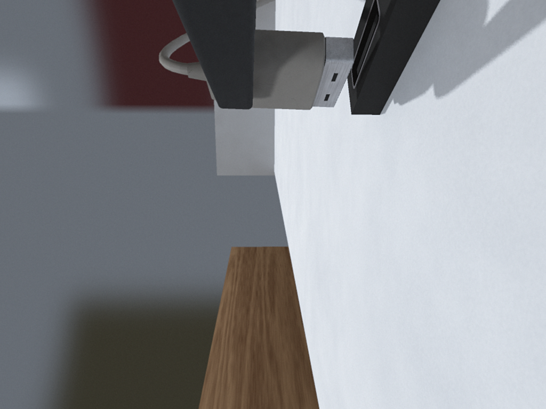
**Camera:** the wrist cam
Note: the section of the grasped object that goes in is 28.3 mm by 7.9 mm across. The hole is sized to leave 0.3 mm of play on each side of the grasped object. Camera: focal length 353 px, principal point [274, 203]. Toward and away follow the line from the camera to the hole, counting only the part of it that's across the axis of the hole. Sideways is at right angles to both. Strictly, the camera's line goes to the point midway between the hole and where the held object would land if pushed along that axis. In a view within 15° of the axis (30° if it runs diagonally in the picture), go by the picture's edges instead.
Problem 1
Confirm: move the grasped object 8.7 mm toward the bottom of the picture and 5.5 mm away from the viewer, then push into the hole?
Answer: Not yet. That move goes the wrong way. Roll the grasped object 11° anticlockwise, as seen from its back end. Shift the grasped object 8.7 mm toward the top of the picture and 5.5 mm away from the viewer. Then guide it straight in.

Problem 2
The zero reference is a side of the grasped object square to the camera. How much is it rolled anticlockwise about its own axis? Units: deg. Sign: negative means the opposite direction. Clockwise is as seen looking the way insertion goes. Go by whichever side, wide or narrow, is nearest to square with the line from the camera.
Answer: 30

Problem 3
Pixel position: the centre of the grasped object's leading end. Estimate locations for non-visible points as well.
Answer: [342, 76]

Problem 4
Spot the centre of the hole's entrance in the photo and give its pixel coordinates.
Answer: [363, 46]

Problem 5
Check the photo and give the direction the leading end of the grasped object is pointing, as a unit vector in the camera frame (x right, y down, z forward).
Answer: [1.00, 0.03, 0.03]

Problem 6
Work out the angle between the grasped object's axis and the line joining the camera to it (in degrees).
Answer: 79°

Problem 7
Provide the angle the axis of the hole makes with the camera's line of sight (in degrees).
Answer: 75°

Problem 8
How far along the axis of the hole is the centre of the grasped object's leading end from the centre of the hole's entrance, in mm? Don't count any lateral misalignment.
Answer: 7.2 mm

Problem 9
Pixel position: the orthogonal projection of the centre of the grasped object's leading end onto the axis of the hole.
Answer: [341, 46]

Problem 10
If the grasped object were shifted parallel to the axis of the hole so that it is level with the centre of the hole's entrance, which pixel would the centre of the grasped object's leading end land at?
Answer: [365, 76]
